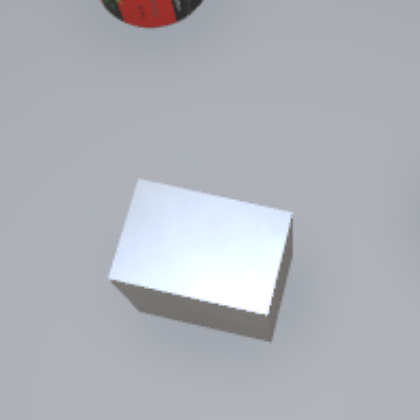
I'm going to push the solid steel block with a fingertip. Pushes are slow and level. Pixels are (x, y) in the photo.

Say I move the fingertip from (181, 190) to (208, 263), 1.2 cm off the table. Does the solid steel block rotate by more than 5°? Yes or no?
Yes
